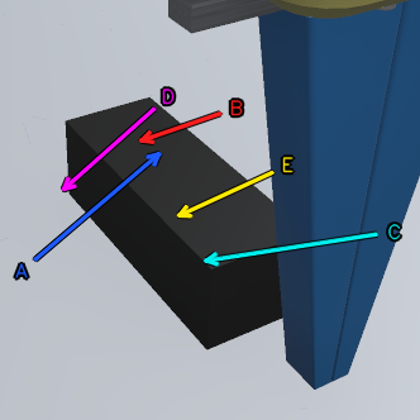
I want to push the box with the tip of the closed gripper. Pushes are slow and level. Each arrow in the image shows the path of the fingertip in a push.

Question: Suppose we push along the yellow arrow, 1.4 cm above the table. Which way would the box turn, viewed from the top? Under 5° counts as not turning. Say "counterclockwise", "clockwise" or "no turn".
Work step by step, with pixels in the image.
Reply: The push goes from (272, 172) to (179, 215).
In the image, it goes mostly left.
The center of mass is at (175, 210). Projected to the push's height, it's at (175, 217).
The push's line passes through the center of mass.
Pushing left, through the center of mass, slides it with almost no turn.
Answer: no turn
